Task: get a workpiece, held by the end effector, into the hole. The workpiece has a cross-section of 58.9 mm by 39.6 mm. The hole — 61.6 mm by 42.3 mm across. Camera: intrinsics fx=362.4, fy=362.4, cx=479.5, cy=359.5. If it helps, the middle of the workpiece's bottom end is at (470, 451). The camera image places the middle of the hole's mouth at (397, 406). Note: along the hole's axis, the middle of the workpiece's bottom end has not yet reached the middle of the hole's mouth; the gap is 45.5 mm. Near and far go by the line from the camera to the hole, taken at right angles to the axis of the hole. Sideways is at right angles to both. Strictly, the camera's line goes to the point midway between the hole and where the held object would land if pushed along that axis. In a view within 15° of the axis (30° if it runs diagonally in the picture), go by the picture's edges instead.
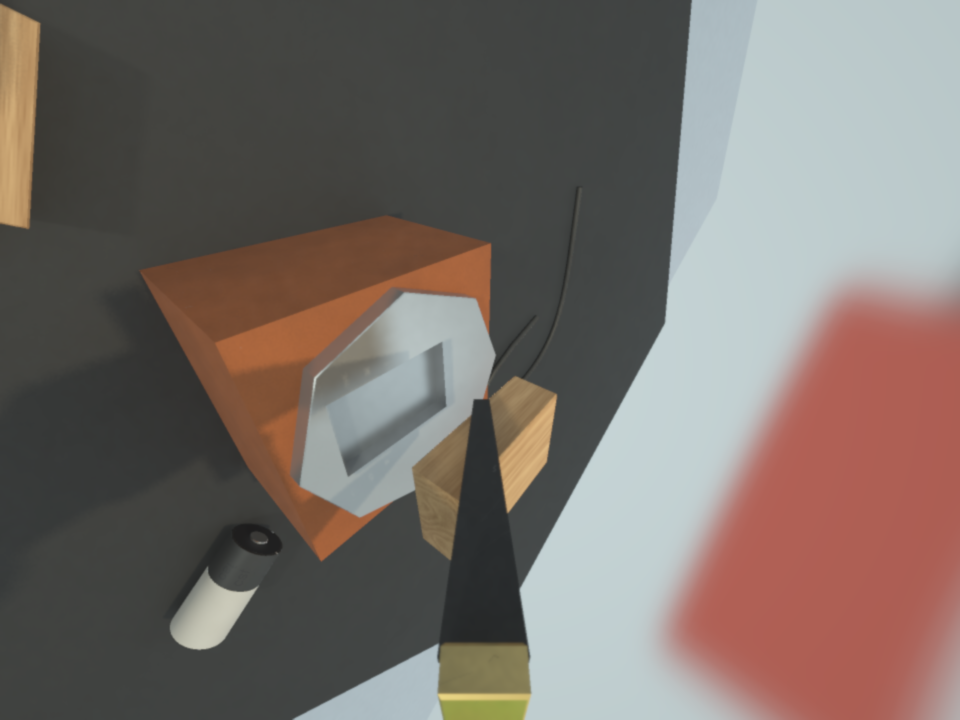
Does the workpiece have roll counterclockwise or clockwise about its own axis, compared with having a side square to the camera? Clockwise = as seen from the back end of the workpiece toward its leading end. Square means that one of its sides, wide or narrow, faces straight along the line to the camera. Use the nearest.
Clockwise
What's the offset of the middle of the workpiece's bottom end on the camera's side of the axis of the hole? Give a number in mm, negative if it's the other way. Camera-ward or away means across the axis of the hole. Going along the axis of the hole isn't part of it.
+2.4
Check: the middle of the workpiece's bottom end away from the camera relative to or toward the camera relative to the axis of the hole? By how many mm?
2.4 mm toward
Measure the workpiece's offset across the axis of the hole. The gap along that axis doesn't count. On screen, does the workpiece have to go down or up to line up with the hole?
Down
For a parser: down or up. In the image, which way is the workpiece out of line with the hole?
up
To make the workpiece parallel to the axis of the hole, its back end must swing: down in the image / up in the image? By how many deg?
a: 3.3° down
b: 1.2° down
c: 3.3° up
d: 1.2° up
a
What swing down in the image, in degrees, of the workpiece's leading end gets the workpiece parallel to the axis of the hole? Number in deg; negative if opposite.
-3.3
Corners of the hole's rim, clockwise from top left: (325, 406), (442, 341), (446, 406), (347, 477)
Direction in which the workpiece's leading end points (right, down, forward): [-0.80, -0.34, 0.50]
